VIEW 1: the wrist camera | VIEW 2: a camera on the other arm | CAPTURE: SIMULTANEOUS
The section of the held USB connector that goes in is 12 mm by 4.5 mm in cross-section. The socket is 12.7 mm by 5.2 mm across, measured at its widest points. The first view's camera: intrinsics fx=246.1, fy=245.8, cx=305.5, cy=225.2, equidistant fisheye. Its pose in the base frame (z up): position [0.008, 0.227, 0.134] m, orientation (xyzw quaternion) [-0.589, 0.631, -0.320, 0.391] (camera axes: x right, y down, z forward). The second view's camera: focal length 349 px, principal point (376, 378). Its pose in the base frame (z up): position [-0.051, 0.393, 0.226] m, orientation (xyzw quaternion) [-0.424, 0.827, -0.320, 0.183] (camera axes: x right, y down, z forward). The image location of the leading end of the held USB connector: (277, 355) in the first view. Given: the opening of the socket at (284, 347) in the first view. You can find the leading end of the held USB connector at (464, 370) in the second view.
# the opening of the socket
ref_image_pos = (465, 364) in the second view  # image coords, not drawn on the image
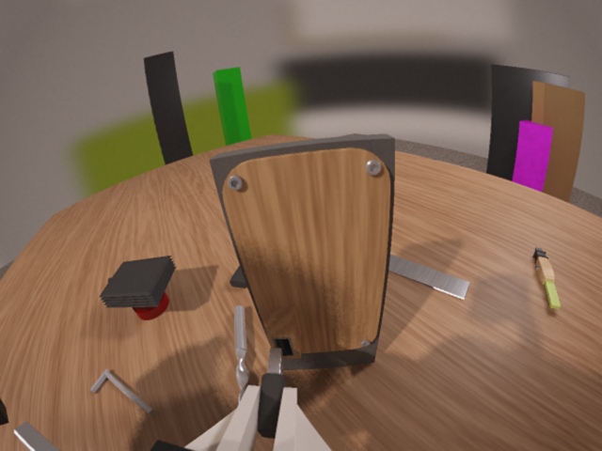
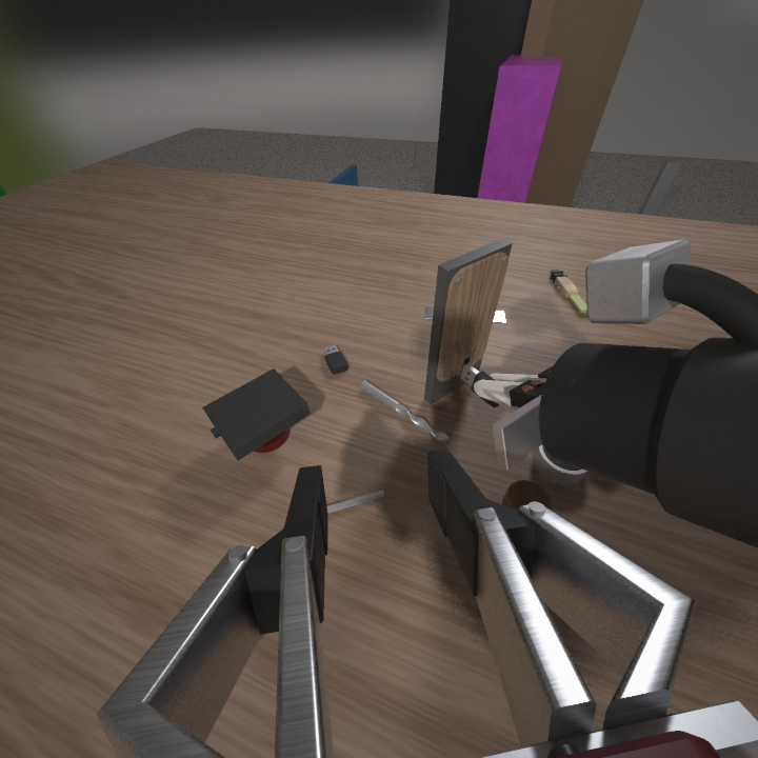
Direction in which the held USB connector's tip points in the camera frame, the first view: [0.00, -0.49, 0.87]
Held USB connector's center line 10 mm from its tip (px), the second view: (474, 378)
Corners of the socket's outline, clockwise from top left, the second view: (464, 359), (470, 356), (467, 369), (461, 372)
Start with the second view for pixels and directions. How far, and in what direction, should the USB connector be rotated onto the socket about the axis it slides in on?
7 degrees counterclockwise
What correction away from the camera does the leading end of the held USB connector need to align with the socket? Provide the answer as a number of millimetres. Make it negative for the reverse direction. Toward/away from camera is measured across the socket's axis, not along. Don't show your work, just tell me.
0.2
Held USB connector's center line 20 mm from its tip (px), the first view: (273, 401)
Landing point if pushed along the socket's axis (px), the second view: (462, 368)
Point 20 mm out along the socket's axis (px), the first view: (281, 394)
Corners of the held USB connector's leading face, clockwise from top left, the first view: (269, 347), (281, 347), (283, 362), (272, 362)
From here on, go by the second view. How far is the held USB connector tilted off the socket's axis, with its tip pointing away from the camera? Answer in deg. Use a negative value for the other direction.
0
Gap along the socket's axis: 2.0 mm
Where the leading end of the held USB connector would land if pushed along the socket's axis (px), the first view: (277, 351)
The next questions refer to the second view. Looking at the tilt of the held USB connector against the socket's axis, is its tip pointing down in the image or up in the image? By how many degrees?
0°
